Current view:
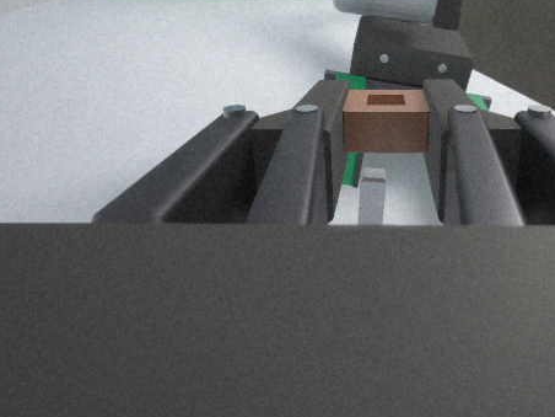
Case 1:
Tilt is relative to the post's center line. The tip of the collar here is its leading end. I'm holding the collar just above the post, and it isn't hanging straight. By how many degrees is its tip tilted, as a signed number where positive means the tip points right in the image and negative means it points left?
4°
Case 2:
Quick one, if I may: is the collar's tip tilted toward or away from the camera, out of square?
Toward
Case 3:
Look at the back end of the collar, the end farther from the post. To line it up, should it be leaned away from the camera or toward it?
Toward it
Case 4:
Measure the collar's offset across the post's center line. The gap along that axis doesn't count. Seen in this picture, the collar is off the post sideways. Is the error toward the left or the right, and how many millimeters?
Toward the right, 2.6 mm
